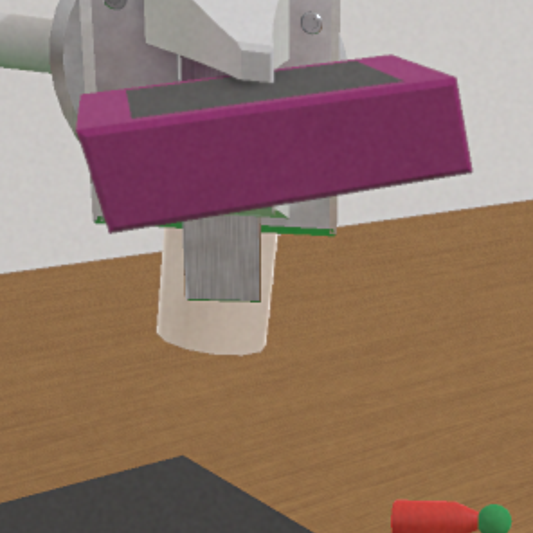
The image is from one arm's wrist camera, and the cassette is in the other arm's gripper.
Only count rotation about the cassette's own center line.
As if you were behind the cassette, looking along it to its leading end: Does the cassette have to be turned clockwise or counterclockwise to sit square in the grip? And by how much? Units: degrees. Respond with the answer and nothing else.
13.5 deg counterclockwise
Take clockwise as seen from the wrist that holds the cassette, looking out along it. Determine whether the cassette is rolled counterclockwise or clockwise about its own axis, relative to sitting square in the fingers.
Clockwise
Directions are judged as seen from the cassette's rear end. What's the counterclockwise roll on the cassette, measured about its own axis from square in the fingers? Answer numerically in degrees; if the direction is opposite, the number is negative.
-13.5
